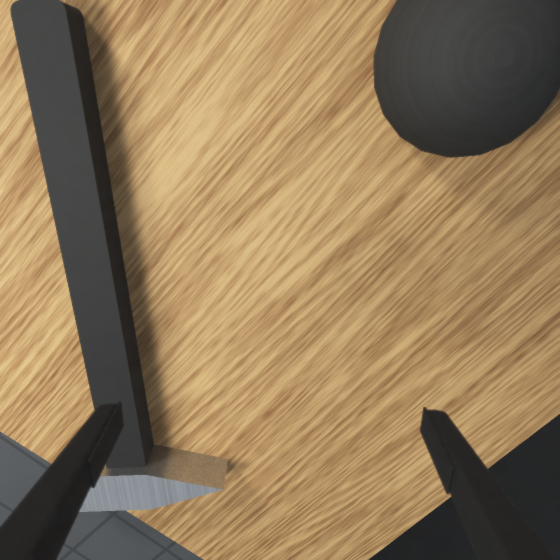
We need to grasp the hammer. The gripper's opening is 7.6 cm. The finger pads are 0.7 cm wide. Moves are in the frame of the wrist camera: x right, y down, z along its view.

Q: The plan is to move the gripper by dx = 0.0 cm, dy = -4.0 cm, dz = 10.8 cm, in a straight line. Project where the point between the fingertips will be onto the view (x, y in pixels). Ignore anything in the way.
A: [275, 268]

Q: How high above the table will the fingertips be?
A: -1.4 cm

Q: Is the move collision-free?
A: No
